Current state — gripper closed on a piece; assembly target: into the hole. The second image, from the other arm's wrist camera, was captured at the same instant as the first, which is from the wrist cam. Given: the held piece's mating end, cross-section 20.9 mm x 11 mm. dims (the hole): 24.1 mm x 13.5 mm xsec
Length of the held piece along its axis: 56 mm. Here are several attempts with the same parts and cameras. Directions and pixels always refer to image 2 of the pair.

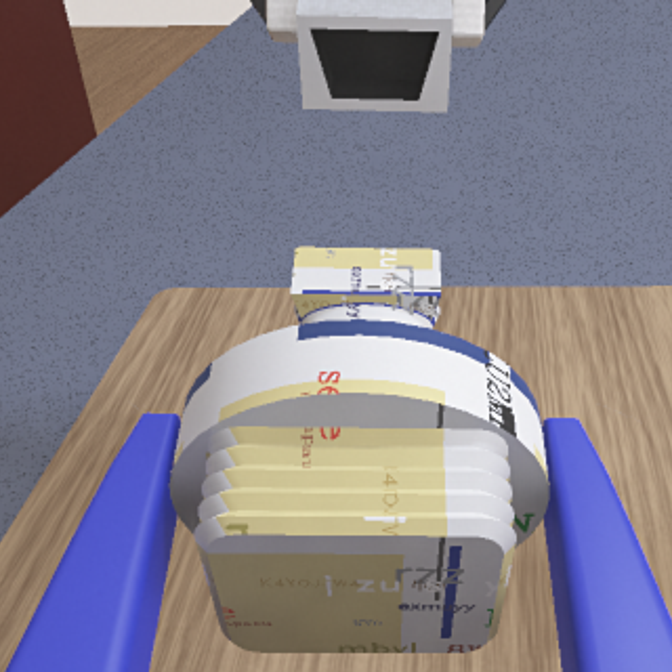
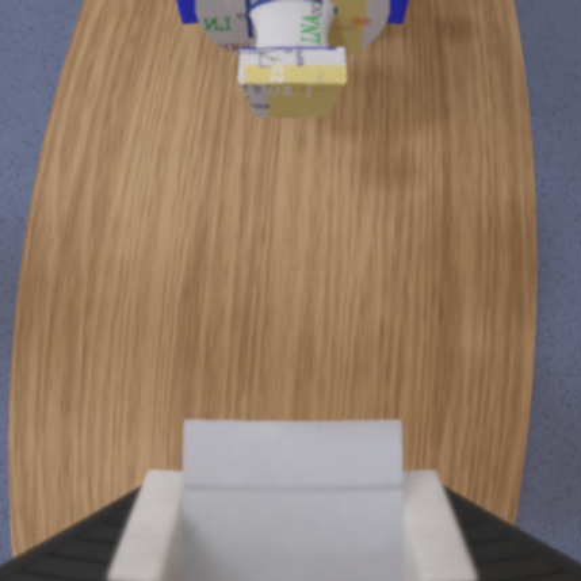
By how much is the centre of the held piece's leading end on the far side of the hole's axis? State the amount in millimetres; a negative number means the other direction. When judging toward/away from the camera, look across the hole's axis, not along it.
0

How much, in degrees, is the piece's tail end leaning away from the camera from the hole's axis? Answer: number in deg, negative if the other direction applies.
0

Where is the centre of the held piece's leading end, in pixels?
(292, 100)

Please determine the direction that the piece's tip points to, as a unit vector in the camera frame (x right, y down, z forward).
[0.00, 0.96, -0.29]

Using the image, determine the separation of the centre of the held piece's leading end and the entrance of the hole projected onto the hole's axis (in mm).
62

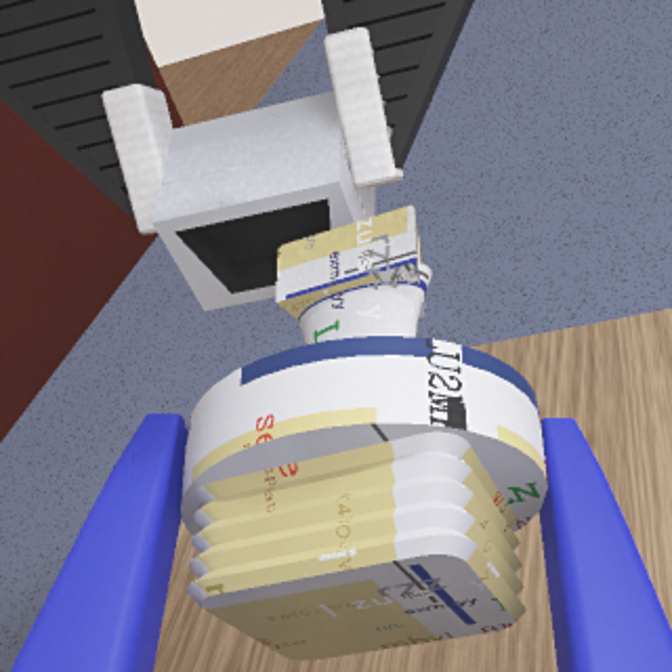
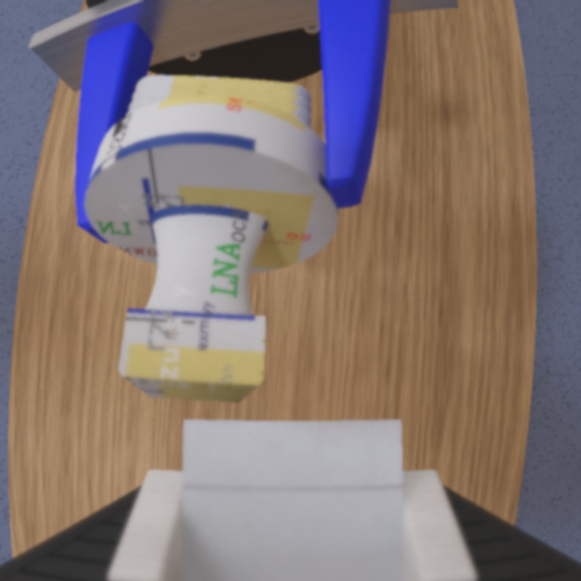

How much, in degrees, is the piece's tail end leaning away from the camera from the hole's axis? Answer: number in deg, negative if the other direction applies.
7

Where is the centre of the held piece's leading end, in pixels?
(192, 391)

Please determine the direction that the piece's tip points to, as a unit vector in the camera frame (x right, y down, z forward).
[-0.01, 0.91, -0.41]

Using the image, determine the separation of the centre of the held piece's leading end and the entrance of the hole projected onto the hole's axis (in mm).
5

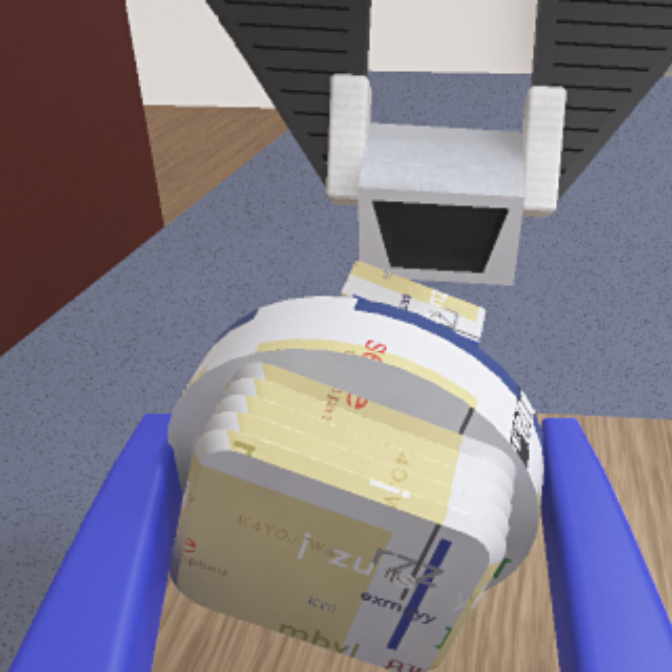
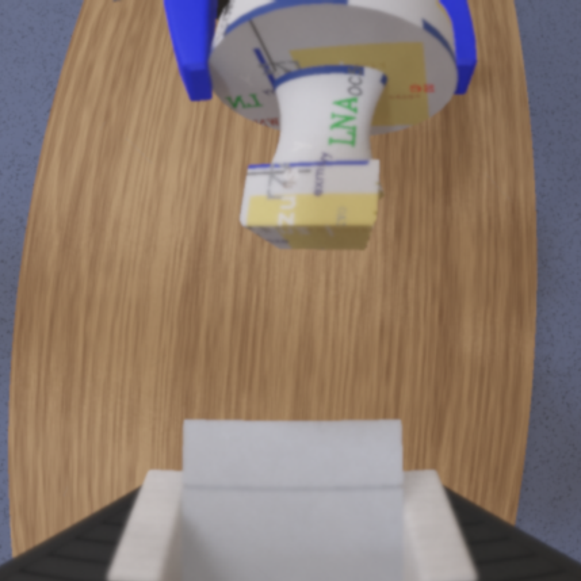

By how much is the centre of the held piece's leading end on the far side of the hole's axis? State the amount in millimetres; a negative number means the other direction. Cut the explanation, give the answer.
-5

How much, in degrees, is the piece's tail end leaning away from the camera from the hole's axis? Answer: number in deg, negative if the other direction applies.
-6

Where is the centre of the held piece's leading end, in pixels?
(313, 238)

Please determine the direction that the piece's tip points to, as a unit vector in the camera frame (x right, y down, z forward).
[-0.11, 0.98, -0.18]

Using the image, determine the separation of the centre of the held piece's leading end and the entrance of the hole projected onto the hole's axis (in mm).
29

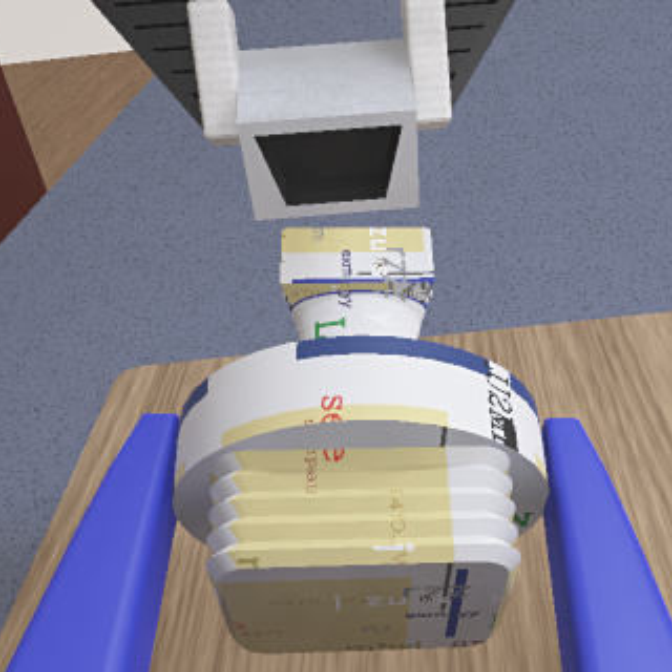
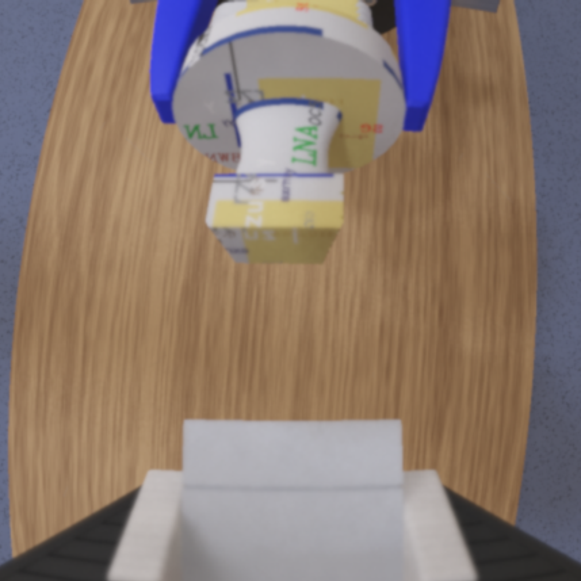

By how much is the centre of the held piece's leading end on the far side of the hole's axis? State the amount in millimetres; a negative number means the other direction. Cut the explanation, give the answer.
-3

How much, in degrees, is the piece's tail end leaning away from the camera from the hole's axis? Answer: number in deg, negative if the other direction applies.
8

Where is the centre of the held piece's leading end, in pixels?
(276, 246)

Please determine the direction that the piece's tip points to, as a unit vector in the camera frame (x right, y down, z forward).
[-0.05, 0.91, -0.42]

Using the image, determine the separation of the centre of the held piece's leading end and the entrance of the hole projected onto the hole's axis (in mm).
28
